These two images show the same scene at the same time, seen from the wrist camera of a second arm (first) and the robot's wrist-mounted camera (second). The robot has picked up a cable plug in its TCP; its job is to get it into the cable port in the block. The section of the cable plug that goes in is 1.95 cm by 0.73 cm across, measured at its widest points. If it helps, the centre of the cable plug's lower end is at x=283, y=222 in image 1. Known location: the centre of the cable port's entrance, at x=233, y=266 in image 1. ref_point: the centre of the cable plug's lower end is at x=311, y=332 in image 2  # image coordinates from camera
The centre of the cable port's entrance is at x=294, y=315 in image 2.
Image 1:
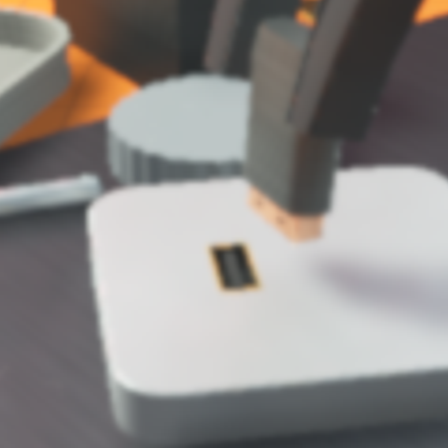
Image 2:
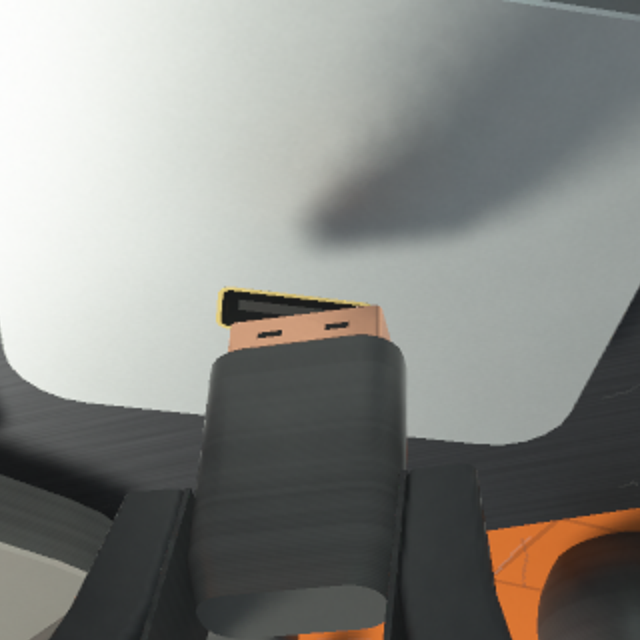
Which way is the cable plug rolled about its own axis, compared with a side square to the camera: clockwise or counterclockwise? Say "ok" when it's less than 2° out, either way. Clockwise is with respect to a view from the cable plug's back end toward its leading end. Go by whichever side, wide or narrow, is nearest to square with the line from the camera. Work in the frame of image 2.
Counterclockwise
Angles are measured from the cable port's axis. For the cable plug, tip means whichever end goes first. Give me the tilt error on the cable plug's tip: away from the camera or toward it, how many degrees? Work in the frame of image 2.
Away from the camera, 5°
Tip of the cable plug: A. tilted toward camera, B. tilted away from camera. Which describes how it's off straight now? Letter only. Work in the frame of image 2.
B
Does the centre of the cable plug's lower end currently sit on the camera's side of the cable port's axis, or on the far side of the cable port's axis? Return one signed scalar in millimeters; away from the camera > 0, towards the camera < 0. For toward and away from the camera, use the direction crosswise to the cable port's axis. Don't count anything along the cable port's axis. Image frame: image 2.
-10
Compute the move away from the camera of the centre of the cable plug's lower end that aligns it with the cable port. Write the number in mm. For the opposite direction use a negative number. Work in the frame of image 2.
+10
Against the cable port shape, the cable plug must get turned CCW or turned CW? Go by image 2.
CW
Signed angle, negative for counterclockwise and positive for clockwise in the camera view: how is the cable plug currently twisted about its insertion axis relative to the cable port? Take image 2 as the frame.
-21°
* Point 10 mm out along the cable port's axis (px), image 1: x=233, y=224
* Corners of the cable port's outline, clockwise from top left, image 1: x=208, y=245, x=245, y=242, x=260, y=289, x=221, y=292
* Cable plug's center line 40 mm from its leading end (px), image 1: x=302, y=38
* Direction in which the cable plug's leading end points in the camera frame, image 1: [-0.09, 0.91, 0.39]
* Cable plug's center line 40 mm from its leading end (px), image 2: x=293, y=607
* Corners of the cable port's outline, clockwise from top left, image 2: x=223, y=288, x=371, y=306, x=362, y=341, x=220, y=324
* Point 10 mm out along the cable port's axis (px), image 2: x=290, y=374
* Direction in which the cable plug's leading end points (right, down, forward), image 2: [0.02, -0.81, 0.58]
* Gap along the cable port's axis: 10 mm
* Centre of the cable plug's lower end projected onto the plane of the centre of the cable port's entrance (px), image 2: x=315, y=269
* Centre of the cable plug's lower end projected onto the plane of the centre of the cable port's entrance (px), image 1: x=283, y=266
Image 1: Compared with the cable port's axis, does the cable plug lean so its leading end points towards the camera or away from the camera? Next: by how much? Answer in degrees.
Towards, 1°
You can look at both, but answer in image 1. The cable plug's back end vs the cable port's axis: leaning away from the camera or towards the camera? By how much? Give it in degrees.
Away, 1°
